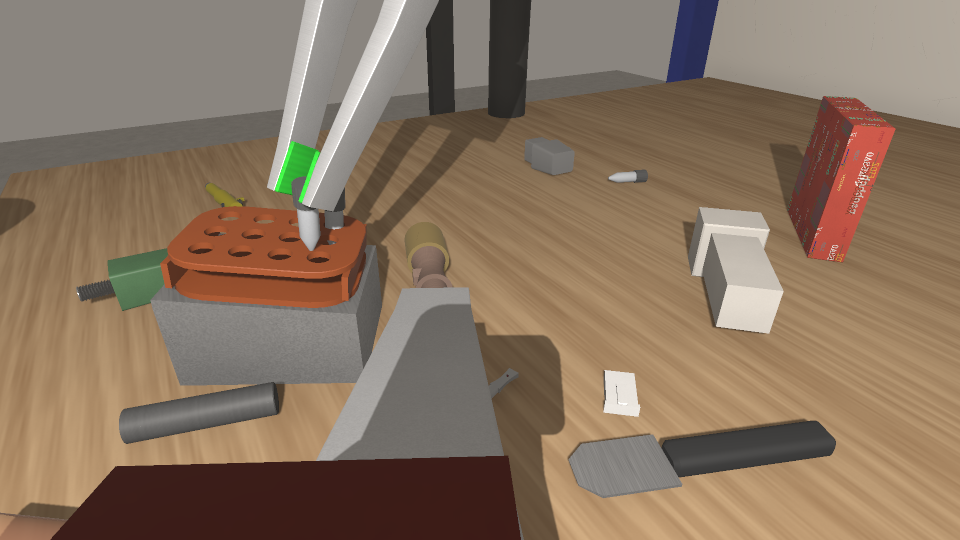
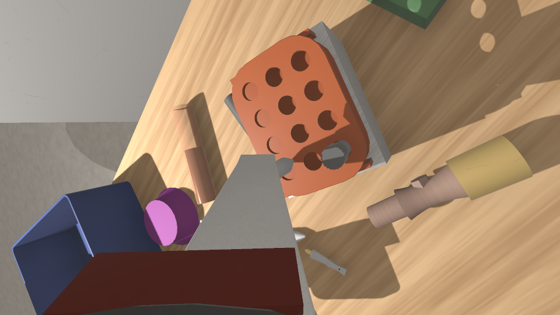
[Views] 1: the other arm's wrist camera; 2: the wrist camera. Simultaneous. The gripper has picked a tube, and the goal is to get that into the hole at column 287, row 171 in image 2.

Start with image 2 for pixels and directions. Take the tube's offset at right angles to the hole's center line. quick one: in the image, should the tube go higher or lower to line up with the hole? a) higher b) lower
b

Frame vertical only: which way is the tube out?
Toward the top

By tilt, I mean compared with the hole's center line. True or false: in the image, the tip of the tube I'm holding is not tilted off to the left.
True

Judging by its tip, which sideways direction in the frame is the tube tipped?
Right
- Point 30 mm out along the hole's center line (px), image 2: (266, 186)
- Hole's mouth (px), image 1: (319, 257)
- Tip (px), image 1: (311, 249)
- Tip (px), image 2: (292, 160)
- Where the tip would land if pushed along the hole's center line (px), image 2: (292, 160)

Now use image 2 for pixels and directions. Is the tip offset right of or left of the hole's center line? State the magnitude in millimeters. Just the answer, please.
3 mm right

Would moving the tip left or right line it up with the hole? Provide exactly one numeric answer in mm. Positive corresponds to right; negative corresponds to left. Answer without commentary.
-3
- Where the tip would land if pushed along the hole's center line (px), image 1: (311, 250)
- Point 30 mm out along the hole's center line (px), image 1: (316, 199)
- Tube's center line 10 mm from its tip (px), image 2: (284, 165)

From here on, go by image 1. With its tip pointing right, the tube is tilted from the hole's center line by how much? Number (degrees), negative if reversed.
2

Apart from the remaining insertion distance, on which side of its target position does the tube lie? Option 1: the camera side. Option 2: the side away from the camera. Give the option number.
2

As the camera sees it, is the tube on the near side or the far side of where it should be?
the far side
